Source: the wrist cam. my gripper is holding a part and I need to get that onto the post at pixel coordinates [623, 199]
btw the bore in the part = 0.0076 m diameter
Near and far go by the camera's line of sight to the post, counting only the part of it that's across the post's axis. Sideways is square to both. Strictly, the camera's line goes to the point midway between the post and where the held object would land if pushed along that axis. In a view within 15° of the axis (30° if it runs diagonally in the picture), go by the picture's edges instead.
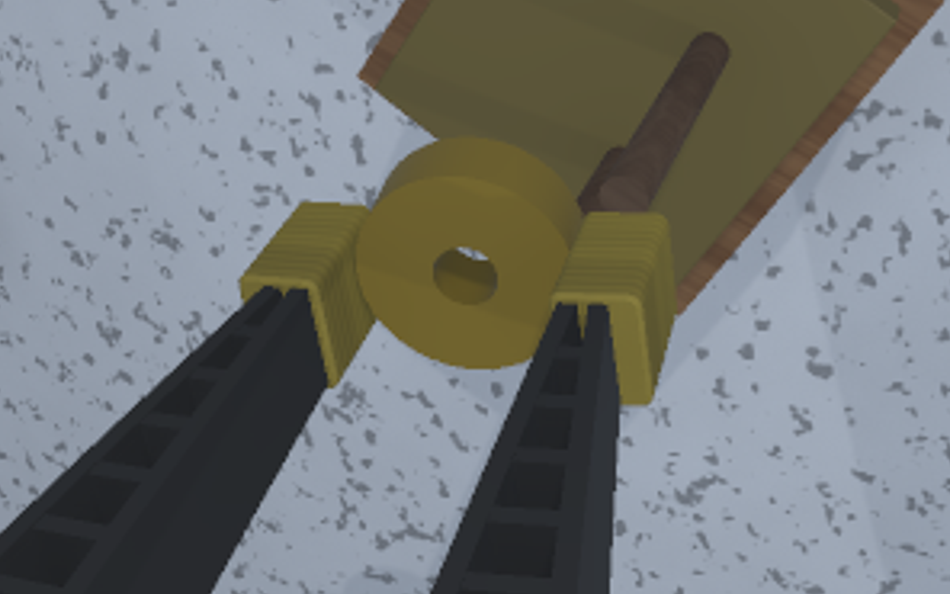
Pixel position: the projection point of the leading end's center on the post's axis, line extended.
[567, 297]
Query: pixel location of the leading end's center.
[480, 232]
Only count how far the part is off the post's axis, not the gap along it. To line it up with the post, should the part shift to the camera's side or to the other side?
the other side
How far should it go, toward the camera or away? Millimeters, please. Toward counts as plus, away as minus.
-1 mm
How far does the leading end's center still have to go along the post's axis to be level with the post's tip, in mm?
26 mm
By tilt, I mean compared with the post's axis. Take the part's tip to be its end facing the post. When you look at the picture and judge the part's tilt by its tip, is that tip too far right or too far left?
The tip is too far left.
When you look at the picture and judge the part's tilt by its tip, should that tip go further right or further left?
The tip should go further right.
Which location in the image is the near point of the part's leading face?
[529, 152]
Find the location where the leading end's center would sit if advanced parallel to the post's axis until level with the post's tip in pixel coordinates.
[547, 141]
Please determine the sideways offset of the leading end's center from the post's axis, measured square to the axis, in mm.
13 mm
